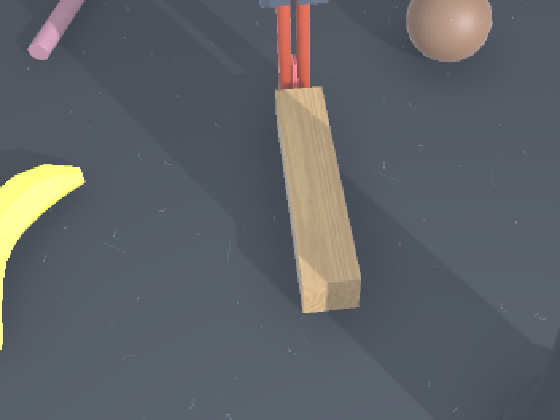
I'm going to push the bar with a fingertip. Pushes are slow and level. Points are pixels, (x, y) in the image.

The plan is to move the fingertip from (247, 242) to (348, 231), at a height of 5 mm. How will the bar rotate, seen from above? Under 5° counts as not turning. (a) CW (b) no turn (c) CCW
c
